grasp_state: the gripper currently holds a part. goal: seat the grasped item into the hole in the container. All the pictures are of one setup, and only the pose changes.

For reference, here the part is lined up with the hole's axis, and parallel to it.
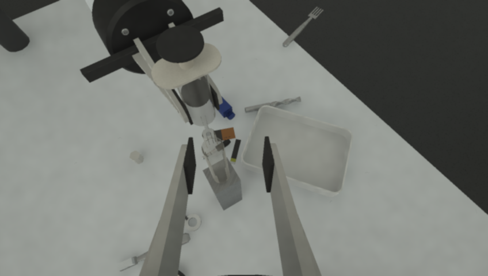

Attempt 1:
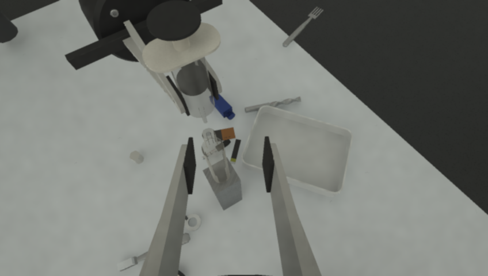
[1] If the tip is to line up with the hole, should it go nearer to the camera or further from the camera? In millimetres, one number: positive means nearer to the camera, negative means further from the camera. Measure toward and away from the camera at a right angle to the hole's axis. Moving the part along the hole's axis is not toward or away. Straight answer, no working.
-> -2.3
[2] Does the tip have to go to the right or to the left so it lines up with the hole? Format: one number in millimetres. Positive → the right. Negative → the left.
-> -0.5
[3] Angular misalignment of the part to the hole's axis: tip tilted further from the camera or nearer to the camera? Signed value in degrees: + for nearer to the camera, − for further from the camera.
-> 0
